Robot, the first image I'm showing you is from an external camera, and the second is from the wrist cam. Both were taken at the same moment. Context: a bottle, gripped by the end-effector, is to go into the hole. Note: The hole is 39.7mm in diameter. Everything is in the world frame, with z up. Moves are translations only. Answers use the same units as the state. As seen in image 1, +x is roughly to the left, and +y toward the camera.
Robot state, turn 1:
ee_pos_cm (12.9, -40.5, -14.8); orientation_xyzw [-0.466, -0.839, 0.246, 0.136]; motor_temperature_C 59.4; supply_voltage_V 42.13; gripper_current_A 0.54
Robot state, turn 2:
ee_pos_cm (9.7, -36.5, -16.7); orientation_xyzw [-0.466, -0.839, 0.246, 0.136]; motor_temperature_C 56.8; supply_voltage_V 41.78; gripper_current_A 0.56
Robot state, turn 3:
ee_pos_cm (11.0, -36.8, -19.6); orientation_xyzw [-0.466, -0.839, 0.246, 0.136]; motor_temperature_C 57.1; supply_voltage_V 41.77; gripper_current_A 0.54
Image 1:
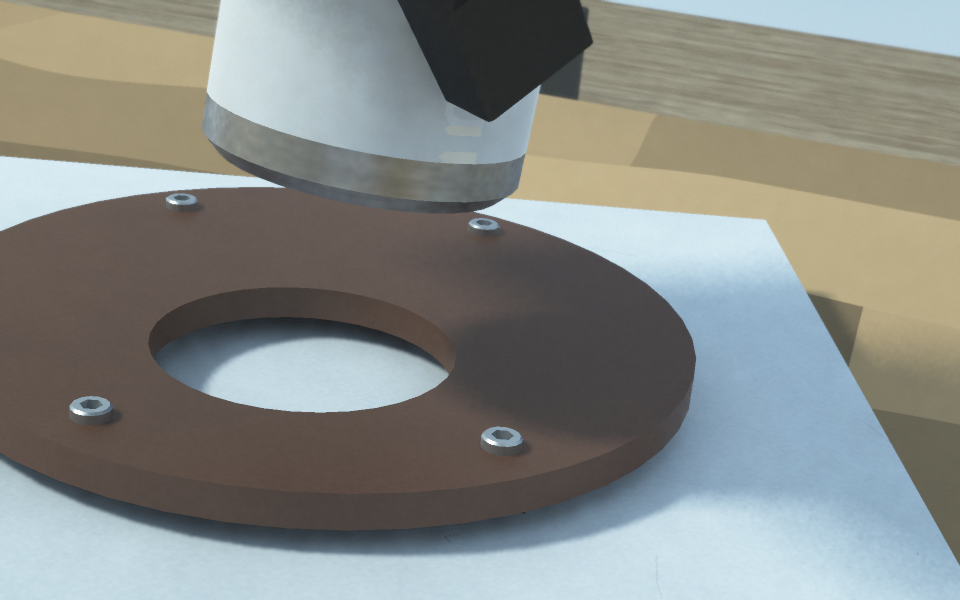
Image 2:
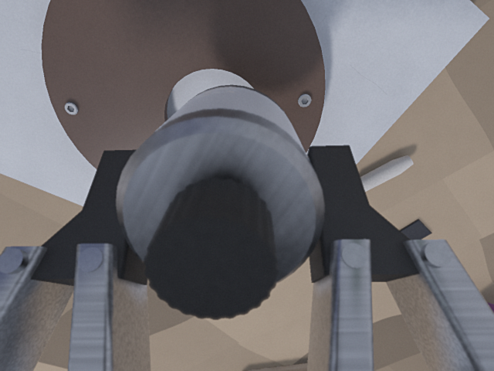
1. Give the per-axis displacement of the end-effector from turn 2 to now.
(1.3, -0.3, -2.9)
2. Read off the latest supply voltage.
41.77 V
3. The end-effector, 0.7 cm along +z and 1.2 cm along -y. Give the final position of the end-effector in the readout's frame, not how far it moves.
(11.0, -38.0, -18.9)
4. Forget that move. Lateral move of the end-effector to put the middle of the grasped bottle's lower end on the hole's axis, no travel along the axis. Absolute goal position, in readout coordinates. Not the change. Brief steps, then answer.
Now at (11.0, -36.8, -19.6)
Move by (0.6, -0.6, 0.0)
x: 11.0 + 0.6 = 11.6
y: -36.8 - 0.6 = -37.4
z: -19.6 + 0.0 = -19.6
Answer: (11.6, -37.4, -19.6)
